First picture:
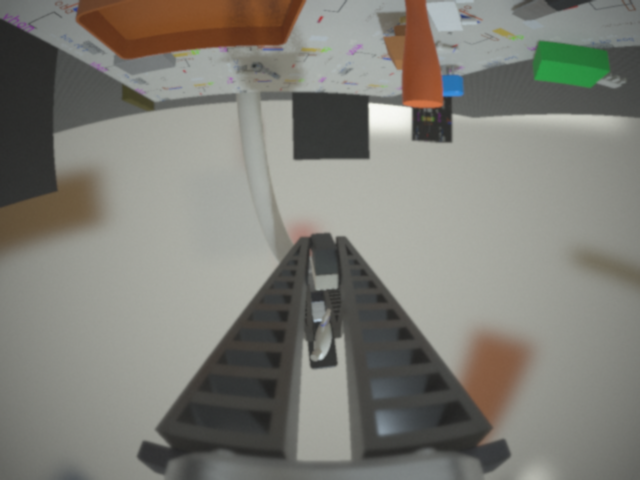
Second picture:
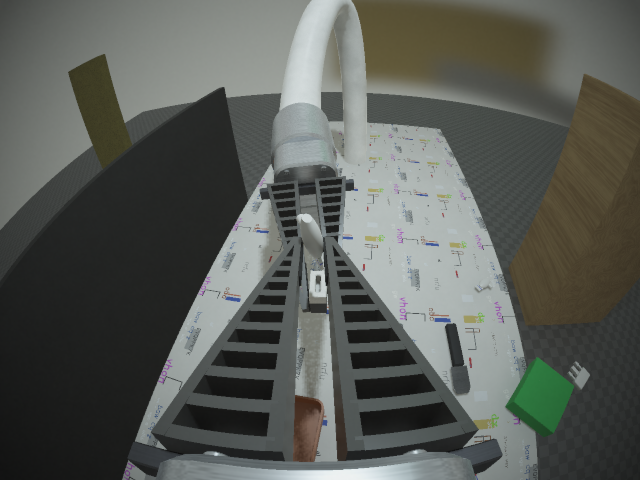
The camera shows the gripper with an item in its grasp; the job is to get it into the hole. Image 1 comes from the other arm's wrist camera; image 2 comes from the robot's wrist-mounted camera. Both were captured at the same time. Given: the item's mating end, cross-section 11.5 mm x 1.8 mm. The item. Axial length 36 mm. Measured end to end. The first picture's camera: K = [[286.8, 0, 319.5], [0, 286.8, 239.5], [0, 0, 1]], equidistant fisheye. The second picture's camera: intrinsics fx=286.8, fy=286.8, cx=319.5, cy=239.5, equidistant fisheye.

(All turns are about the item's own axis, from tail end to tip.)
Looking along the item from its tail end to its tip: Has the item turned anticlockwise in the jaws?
Yes

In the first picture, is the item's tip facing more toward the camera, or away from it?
Toward

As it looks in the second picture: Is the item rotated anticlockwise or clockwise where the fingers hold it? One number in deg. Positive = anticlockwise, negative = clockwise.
24

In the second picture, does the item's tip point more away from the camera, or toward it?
Away
